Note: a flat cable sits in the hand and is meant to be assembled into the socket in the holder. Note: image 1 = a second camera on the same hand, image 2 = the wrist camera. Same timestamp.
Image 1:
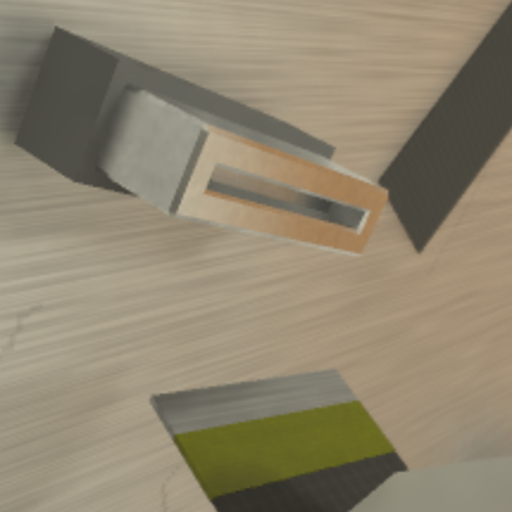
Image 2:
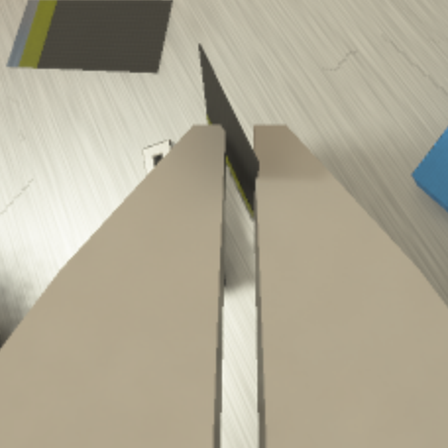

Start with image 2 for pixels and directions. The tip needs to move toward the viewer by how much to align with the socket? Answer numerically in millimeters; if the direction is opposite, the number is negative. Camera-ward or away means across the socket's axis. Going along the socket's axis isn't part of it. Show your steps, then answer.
Image 2: tip at (230, 172), socket at (165, 206)
Image 1: tip at (250, 383), socket at (297, 203)
Let g be the gap along the axis, d the offset away from image 2's camera, and s the offset downward in image 2
s ≈ -11.9 mm
In image 2 it looks -9.2 mm out along the axis: 0.43 g + 0.9 d + 0.07 s = -9.2
In image 1 it looks 3.7 mm out along the axis: 0.82 g + 0.34 d - 0.46 s = 3.7
Solving: g = 2.1 mm, d = -10.3 mm
Answer: -10.3
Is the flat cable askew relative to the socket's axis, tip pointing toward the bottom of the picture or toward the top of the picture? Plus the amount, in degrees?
8° down
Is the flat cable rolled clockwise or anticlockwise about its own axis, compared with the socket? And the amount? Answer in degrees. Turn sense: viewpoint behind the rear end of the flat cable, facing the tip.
13° anticlockwise
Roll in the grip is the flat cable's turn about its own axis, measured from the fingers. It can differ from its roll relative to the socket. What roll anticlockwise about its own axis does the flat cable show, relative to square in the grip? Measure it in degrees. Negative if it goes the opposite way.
27
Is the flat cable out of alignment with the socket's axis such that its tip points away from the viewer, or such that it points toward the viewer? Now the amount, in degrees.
16° away
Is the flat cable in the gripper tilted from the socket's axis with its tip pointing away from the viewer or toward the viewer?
Away
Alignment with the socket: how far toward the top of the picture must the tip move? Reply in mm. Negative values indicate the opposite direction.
-11.9
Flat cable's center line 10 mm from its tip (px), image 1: (312, 473)
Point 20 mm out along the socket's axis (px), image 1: (502, 317)
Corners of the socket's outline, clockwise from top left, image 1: (217, 167), (368, 212), (359, 231), (207, 190)
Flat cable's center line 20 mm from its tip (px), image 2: (229, 146)
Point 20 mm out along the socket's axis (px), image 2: (123, 185)
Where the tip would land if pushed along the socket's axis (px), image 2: (233, 174)
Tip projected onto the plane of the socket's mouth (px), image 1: (233, 370)
